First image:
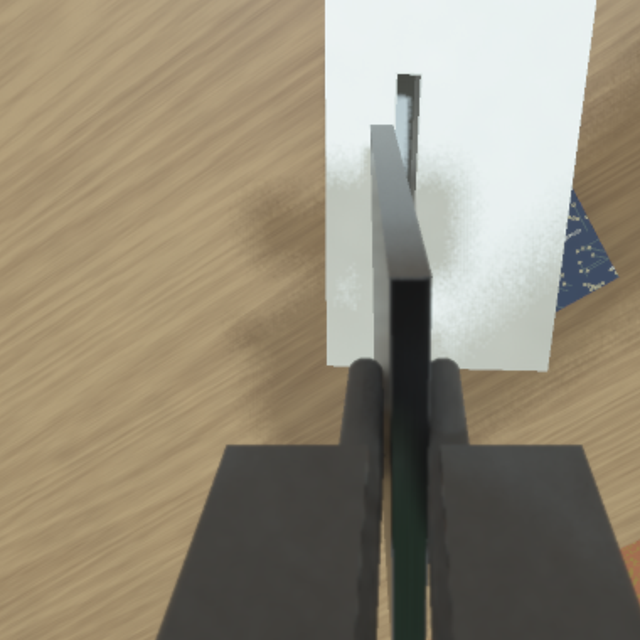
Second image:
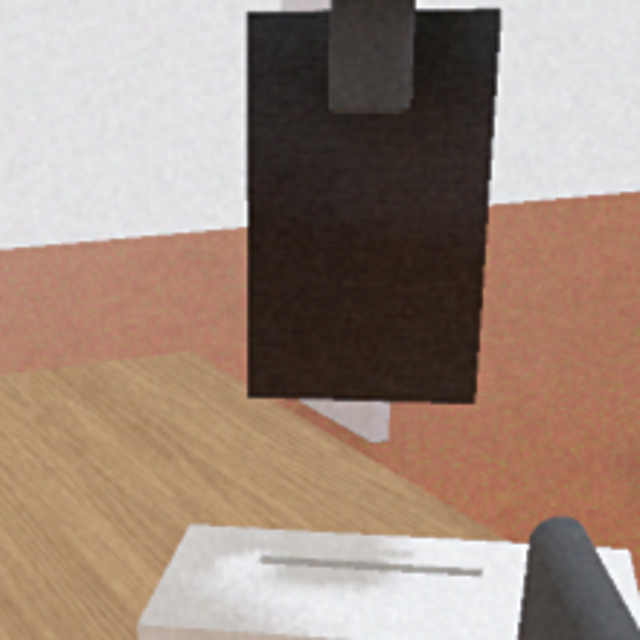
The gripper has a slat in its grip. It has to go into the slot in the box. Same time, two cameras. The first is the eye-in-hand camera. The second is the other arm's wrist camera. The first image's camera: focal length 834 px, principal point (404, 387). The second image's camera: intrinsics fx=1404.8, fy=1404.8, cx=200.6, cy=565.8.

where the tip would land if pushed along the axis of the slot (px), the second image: (355, 555)
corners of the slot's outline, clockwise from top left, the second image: (260, 553), (482, 567), (482, 576), (257, 562)
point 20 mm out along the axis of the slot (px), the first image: (406, 213)
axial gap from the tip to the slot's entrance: 40.2 mm
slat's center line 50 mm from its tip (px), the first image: (394, 363)
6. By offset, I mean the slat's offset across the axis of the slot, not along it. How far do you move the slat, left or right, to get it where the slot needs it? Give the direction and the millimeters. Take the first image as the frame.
5.3 mm right
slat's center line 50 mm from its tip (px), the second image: (367, 182)
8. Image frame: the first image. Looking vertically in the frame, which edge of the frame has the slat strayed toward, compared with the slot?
The bottom edge
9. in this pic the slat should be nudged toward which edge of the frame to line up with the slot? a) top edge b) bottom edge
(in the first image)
a
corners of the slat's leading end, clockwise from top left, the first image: (369, 124), (393, 124), (394, 373), (374, 374)
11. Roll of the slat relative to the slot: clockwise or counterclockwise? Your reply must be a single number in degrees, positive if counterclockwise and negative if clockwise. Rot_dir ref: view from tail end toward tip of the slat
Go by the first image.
2
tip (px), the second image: (360, 398)
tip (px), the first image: (383, 258)
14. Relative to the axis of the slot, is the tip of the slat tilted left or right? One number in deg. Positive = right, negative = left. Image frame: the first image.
-2
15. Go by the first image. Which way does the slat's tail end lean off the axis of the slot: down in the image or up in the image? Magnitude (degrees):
0°
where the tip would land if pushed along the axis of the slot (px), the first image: (382, 205)
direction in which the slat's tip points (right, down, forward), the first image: [-0.06, -0.46, 0.89]
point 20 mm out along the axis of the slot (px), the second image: (371, 487)
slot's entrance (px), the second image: (369, 565)
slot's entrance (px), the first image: (404, 191)
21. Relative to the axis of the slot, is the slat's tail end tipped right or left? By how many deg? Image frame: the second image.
0°
